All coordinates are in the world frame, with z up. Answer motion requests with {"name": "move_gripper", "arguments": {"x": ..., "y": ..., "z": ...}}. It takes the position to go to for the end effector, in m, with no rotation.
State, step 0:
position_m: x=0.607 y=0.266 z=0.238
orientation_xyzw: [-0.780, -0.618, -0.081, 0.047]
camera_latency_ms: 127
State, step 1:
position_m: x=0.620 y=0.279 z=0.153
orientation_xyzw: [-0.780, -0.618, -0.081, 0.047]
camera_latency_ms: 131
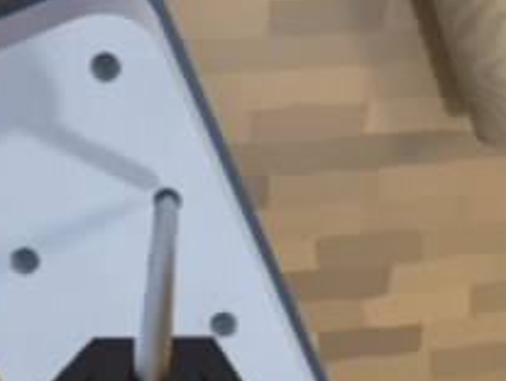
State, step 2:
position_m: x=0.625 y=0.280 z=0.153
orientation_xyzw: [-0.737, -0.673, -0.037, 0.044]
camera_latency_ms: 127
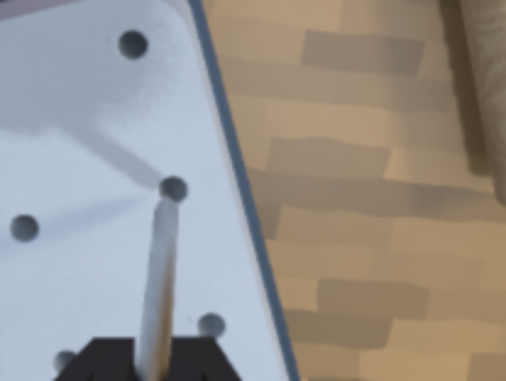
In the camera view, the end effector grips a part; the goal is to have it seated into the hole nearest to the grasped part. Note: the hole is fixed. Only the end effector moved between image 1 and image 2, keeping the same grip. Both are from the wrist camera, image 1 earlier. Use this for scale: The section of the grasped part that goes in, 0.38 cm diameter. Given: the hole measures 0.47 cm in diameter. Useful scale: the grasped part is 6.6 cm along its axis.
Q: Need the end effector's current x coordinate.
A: 0.625 m
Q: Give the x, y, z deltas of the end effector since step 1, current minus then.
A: x=0.005 y=0.001 z=0.000
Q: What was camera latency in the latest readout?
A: 127 ms
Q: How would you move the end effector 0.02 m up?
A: {"name": "move_gripper", "arguments": {"x": 0.625, "y": 0.280, "z": 0.173}}
